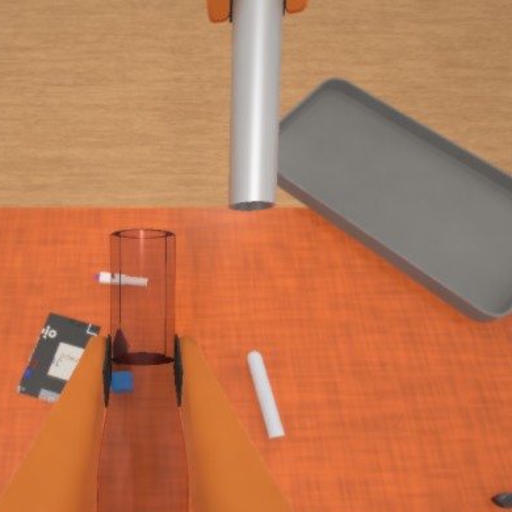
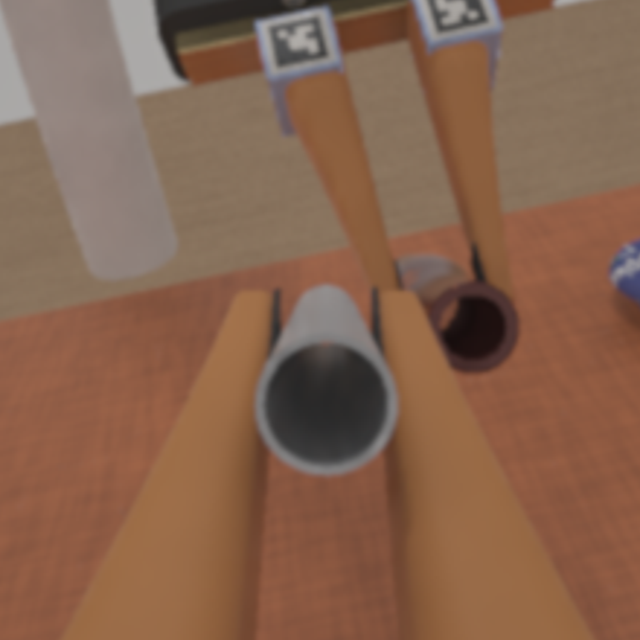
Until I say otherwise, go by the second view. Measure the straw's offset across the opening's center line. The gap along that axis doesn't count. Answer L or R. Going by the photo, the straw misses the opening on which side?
L
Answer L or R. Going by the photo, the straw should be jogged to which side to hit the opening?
R
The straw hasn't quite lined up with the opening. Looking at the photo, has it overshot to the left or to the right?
It has overshot to the left.
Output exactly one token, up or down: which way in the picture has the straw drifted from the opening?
up
